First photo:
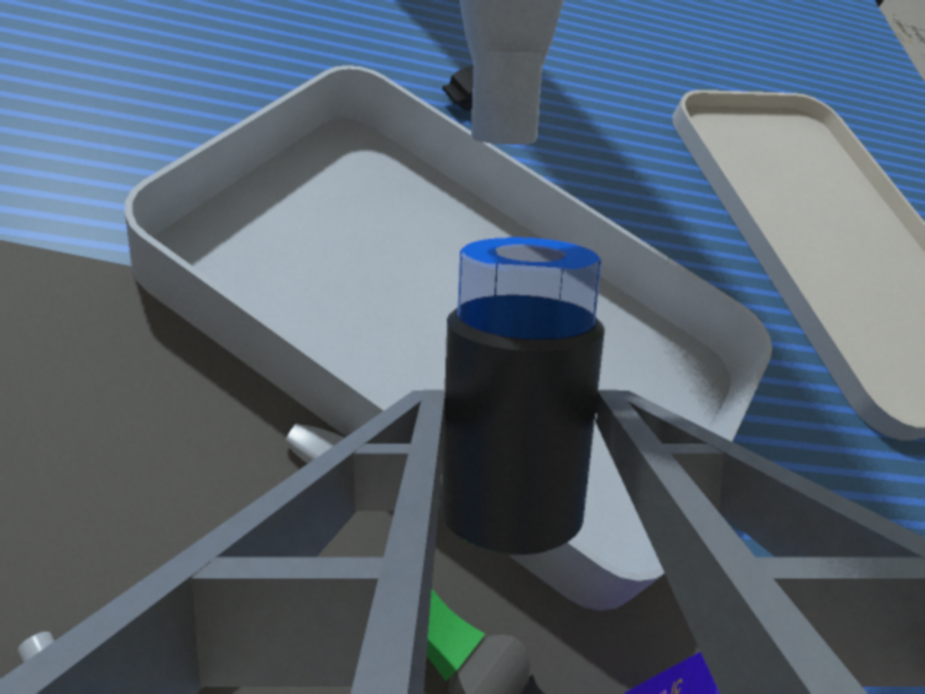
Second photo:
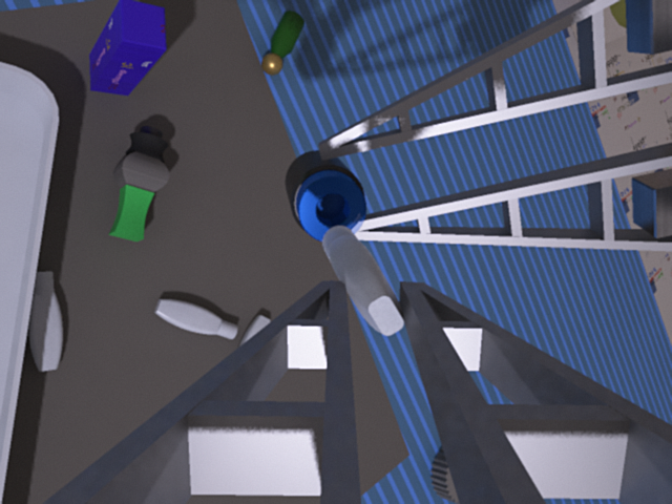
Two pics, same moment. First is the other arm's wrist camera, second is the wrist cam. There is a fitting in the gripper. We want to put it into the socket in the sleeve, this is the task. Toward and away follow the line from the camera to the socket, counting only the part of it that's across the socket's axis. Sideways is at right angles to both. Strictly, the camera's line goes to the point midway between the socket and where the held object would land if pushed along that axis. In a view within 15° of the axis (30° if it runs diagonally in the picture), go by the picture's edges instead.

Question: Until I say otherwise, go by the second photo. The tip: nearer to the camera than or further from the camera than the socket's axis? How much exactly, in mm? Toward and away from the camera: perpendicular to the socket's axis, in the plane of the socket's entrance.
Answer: 4.1 mm further
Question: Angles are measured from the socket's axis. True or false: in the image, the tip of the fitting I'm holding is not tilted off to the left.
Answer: False
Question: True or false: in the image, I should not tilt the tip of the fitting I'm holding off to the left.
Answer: True
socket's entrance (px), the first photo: (530, 252)
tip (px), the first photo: (504, 139)
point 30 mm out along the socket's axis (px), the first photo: (547, 23)
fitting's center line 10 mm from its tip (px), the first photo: (508, 61)
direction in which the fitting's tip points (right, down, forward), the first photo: [-0.03, 0.92, 0.39]
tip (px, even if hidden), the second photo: (338, 241)
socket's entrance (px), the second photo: (332, 210)
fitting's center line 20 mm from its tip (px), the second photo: (354, 266)
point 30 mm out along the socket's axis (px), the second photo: (349, 240)
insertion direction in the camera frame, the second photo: [-0.14, -0.31, 0.94]
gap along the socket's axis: 15.2 mm
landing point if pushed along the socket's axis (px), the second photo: (331, 226)
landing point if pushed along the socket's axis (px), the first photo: (497, 248)
